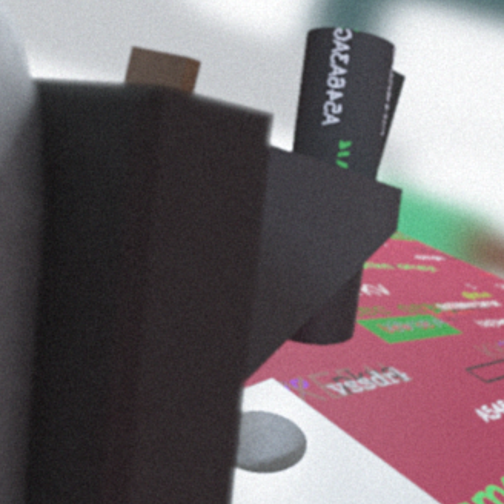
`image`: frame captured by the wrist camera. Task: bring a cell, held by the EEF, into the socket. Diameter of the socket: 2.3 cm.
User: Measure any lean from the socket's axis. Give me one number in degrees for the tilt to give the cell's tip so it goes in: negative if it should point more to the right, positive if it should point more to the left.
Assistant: +5°
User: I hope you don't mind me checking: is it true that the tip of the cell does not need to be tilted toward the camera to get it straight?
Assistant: Yes
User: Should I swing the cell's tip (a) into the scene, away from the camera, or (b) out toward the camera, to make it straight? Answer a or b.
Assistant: a
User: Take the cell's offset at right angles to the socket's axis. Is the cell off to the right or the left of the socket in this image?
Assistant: The right
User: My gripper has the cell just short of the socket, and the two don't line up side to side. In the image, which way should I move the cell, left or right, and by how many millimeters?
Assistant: Left, 6 mm
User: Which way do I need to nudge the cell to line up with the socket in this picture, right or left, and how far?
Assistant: Left, 6 mm
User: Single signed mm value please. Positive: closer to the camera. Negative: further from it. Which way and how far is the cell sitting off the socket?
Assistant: -4
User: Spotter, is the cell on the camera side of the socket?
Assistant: No
